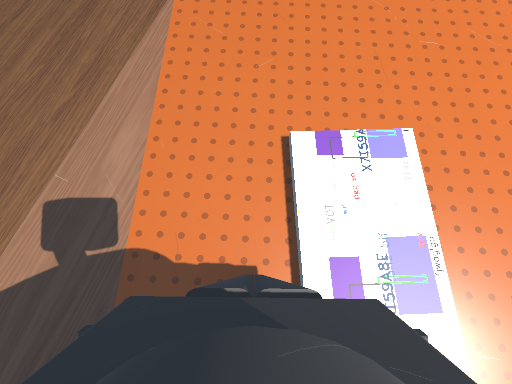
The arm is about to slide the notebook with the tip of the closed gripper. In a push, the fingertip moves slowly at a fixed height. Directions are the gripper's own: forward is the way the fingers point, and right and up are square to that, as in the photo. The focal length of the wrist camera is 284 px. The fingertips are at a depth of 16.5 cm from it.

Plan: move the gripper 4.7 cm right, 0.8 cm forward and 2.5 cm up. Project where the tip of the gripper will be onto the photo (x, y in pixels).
[331, 243]

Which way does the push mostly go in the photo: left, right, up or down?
right

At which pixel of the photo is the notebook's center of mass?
[363, 225]

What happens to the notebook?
It slides along with almost no turn.

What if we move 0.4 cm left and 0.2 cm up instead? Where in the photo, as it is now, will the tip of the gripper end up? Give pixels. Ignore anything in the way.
[247, 285]

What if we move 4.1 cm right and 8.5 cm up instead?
[325, 143]
